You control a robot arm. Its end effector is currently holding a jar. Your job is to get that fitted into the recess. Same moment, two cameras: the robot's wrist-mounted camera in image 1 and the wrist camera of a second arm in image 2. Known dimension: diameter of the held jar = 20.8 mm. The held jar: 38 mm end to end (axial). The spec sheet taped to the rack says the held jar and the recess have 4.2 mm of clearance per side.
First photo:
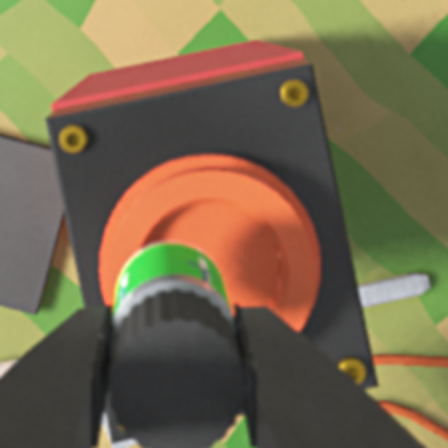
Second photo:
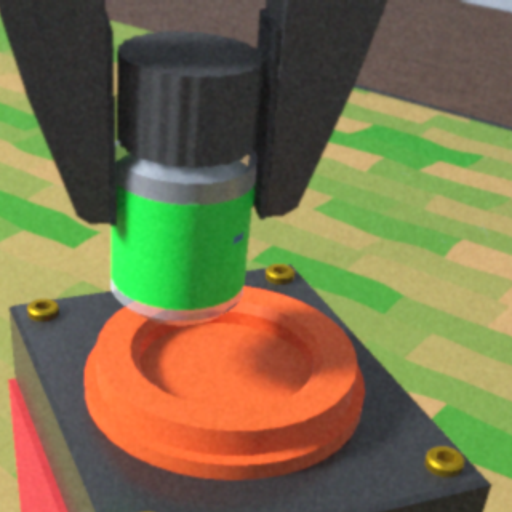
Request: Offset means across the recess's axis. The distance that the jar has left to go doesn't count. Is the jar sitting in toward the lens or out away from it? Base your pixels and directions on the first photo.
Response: in
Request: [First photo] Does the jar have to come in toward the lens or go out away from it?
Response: out
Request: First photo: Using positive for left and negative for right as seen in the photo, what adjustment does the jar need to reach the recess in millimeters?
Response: -8.6 mm
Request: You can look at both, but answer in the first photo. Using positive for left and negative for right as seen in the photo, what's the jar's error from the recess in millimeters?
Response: +8.6 mm
